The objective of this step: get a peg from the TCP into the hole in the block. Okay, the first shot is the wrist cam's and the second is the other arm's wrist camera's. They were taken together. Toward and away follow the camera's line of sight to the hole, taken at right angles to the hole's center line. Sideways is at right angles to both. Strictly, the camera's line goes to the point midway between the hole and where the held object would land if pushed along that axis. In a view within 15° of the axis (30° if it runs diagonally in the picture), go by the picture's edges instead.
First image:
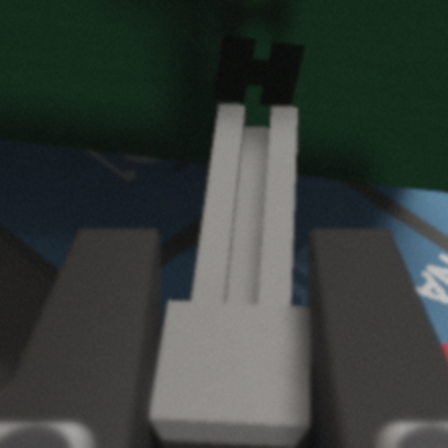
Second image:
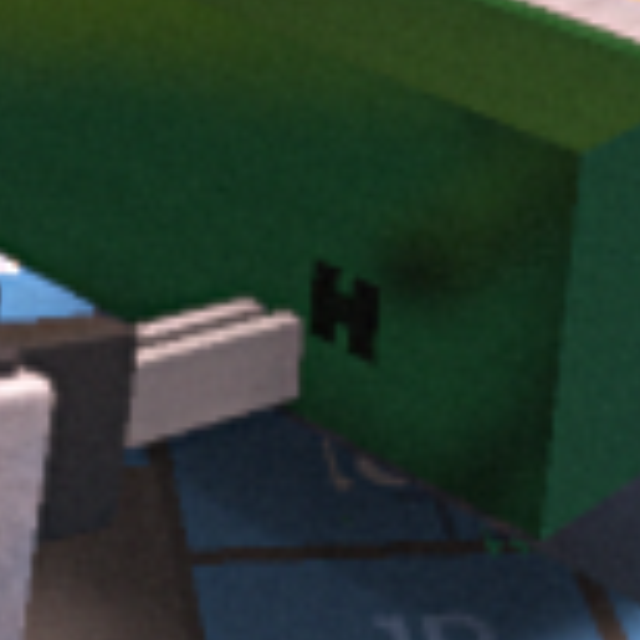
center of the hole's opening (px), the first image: [257, 72]
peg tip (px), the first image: [257, 138]
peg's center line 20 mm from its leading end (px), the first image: [247, 262]
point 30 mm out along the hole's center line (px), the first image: [258, 276]
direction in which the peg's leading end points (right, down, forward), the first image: [0.06, -0.54, 0.84]
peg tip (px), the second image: [271, 347]
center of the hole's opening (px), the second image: [344, 310]
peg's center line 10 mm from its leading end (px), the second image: [197, 368]
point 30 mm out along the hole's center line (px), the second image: [135, 416]
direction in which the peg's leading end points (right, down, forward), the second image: [0.72, -0.09, 0.69]
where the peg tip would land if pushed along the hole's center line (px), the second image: [343, 310]
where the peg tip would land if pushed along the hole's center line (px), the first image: [257, 72]
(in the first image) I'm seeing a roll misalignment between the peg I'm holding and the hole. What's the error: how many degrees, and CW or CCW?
9° CCW
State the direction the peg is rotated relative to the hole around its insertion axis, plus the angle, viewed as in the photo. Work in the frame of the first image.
counterclockwise, 9°
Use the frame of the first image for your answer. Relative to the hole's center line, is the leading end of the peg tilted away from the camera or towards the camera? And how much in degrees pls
8° away
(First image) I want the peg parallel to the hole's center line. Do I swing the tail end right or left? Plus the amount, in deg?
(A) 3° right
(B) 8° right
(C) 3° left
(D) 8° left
A
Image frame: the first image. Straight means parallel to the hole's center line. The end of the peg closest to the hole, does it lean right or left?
It leans right.
